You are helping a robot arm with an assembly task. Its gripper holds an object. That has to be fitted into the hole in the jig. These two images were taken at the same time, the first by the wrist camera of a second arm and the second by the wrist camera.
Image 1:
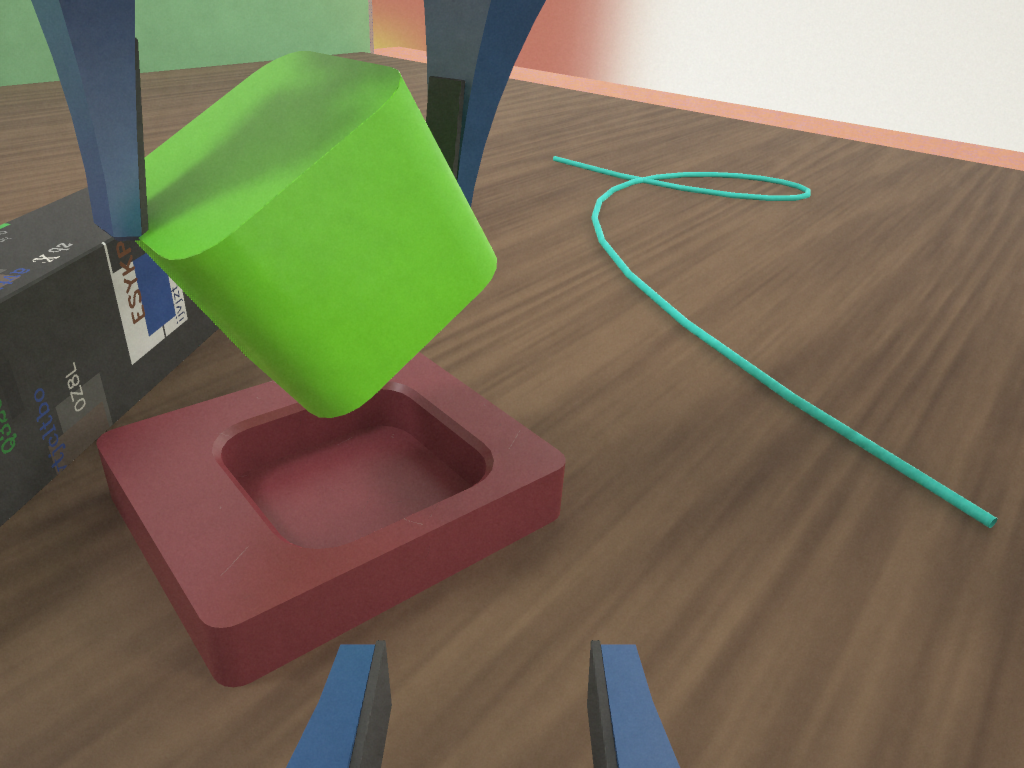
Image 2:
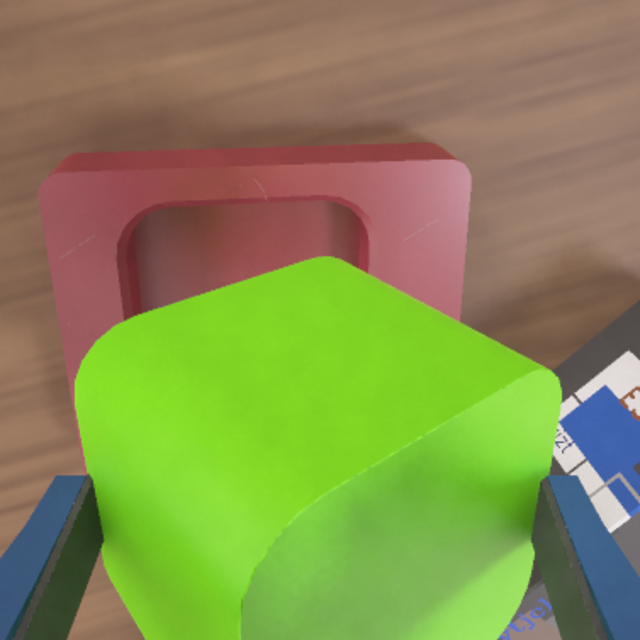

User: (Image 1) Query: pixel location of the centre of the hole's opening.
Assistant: x=353, y=451
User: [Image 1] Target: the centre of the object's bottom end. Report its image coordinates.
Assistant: x=363, y=302
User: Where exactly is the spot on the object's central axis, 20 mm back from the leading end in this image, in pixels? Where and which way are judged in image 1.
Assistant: x=314, y=235
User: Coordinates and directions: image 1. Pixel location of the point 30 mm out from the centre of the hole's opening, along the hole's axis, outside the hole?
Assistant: x=346, y=344
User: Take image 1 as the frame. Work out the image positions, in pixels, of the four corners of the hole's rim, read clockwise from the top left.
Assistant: x=205, y=436, x=389, y=376, x=504, y=466, x=303, y=557
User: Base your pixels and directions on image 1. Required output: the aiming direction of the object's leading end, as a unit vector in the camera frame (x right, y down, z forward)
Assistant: [0.37, 0.61, 0.70]
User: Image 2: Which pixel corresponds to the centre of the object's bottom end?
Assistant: x=239, y=418
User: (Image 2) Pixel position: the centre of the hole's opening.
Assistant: x=254, y=317
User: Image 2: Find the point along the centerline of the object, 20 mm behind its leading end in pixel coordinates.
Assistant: x=310, y=486
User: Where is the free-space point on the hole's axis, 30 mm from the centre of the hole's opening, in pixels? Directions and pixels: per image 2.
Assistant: x=260, y=391
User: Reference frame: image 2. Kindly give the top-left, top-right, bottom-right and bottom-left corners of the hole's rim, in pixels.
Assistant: x=119, y=211, x=372, y=200, x=366, y=406, x=145, y=425
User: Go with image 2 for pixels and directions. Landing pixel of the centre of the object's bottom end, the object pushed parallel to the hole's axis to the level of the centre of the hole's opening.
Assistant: x=236, y=311
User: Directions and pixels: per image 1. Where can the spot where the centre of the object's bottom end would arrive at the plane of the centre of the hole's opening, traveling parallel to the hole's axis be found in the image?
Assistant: x=371, y=449
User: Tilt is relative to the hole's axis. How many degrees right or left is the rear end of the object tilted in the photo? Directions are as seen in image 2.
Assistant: 30.3° right.
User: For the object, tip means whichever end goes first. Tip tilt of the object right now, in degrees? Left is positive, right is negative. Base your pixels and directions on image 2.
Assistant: +30.3°
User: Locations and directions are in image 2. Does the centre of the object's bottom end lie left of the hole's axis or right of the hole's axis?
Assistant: left
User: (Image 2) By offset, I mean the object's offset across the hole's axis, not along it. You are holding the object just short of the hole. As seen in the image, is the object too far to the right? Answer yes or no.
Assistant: No
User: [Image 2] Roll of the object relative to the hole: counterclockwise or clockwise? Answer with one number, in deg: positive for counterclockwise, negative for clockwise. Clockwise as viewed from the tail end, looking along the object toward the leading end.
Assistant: 0.7
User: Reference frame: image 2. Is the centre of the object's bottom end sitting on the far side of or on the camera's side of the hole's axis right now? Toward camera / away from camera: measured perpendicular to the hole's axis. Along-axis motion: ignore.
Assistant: camera's side
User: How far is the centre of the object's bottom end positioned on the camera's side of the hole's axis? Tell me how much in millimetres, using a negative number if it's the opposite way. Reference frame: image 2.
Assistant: 2
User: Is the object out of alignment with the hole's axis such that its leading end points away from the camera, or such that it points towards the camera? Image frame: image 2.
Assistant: towards
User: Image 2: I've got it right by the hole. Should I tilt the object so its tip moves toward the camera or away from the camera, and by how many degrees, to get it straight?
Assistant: Tip away from the camera, 2.7°
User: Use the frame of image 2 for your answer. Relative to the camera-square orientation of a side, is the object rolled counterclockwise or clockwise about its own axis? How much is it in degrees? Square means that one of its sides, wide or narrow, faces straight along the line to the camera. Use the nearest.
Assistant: 32.0 degrees clockwise
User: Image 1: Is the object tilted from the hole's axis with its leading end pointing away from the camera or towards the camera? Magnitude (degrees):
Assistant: 13.4 degrees away
